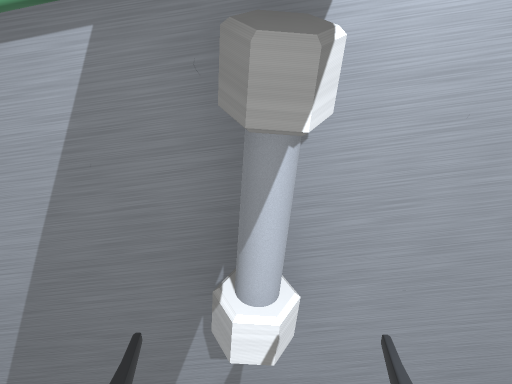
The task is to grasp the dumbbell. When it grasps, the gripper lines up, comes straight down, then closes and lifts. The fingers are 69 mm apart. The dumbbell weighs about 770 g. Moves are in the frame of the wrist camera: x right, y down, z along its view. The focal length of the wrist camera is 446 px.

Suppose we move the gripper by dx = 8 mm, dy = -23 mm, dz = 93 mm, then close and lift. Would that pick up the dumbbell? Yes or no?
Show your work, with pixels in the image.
Open fingertips: (206, 230) and (345, 231)
Their height above the table: 17 mm
Way in: clear.
The fingers overlap it by 15 mm from their tips.
Width at the pads: 23 mm
Once gripped, the pads press on it head-on.
Weight: about 770 g
Center of mass: (264, 214), 13 mm horizontally from the middle of where it's gripped
The pads can hold that.
Answer: Yes

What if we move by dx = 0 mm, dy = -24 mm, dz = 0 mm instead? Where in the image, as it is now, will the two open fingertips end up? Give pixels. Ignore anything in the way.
(141, 254) and (381, 255)

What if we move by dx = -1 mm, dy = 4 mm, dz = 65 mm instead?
(177, 297) and (336, 298)

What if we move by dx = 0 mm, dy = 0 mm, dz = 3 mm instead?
(144, 333) and (378, 335)

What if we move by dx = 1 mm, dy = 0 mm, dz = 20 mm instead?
(161, 317) and (368, 318)

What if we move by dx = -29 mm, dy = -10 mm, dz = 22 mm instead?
(74, 284) and (277, 285)

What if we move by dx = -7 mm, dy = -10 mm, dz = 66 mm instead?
(163, 265) and (321, 266)

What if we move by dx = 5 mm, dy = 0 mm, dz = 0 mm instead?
(158, 336) and (398, 338)

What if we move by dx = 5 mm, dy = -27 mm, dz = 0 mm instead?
(159, 241) and (399, 242)
